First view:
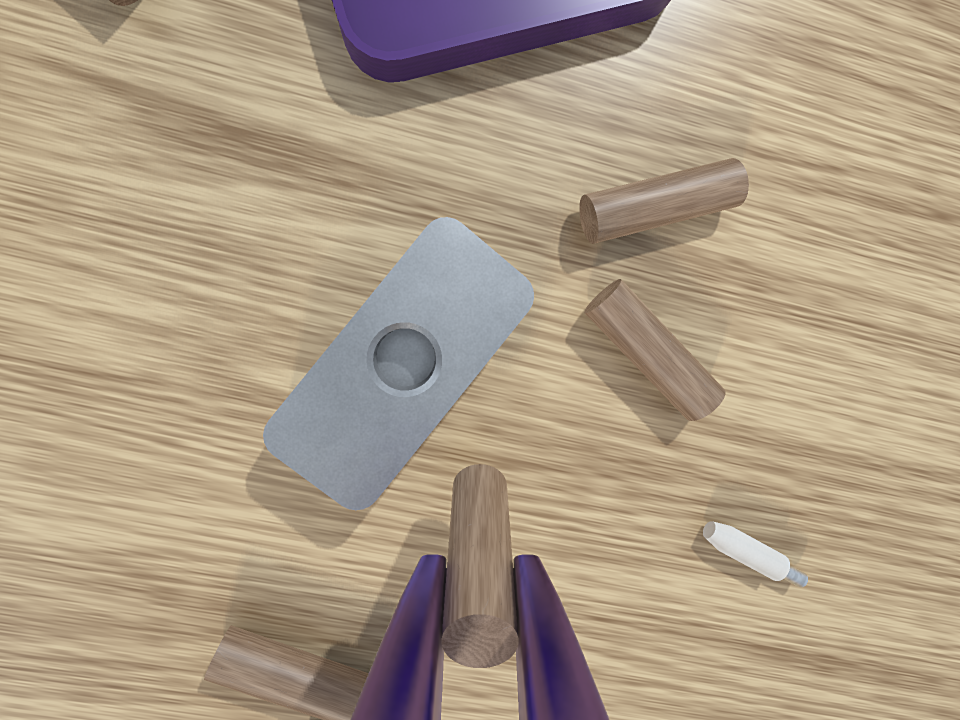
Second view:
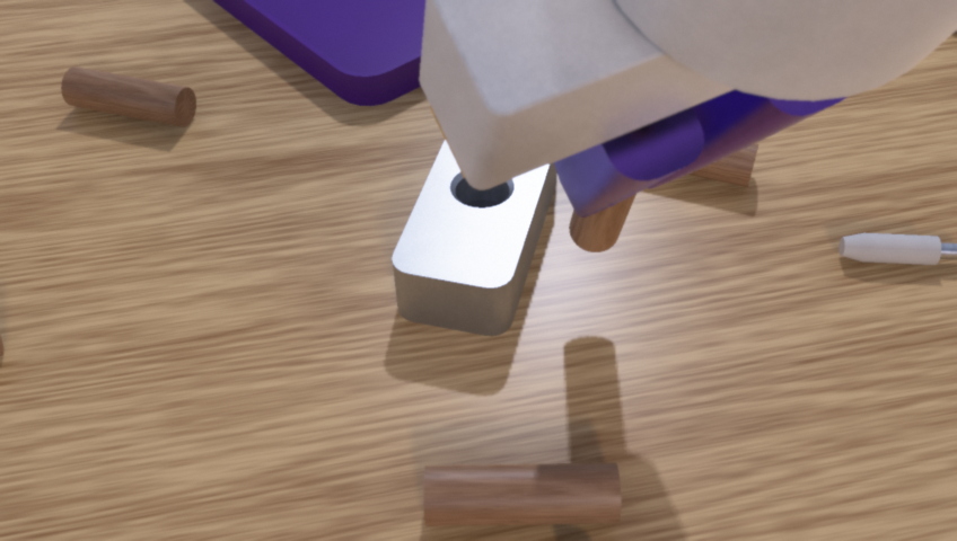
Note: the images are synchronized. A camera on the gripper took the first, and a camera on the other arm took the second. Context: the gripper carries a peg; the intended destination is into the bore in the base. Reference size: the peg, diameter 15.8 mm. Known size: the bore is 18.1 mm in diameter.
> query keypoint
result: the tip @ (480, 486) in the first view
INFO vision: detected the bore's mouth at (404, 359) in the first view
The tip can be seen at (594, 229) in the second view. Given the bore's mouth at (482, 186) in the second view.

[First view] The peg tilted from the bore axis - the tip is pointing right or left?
right

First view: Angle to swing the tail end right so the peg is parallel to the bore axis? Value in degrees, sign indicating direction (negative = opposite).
6

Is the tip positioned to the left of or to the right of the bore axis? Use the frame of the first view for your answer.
right

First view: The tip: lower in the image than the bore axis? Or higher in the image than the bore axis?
lower

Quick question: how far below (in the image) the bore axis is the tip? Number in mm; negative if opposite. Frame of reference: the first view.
36.8

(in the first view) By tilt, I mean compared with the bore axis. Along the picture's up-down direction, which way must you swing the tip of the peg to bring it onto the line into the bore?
Downward

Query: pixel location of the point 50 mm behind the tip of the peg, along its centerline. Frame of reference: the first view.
(480, 638)

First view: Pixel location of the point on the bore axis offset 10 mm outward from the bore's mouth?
(403, 362)

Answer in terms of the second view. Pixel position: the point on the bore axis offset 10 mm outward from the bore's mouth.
(481, 163)

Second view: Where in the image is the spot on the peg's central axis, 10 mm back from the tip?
(599, 215)

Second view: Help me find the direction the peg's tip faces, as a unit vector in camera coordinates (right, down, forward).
[-0.03, 0.38, 0.92]

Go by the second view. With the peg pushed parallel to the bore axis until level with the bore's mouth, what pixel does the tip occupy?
(593, 236)

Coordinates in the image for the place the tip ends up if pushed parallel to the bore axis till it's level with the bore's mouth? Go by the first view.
(478, 483)

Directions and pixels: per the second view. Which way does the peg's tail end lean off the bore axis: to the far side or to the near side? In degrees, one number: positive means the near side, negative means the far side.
21

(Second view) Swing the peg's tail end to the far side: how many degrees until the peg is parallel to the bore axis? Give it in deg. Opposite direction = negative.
21
